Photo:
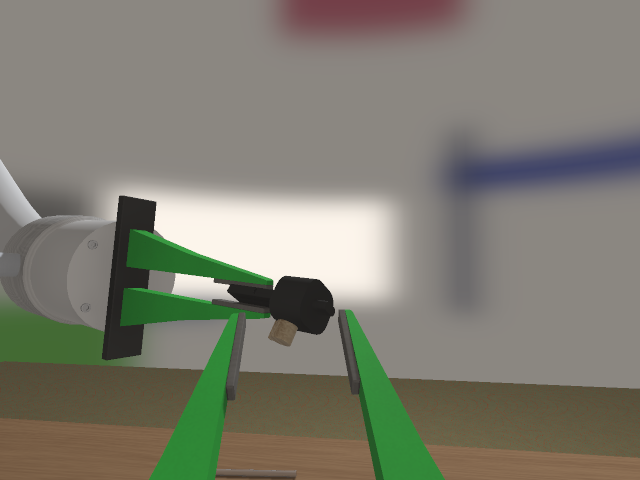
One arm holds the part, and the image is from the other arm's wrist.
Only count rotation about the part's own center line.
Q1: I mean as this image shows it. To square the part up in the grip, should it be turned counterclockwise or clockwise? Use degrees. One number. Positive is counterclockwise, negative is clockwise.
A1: 31.0

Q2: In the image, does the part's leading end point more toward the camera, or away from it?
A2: toward

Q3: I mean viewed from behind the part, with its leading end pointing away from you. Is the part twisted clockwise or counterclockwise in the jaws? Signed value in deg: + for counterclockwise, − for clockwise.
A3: 31.0
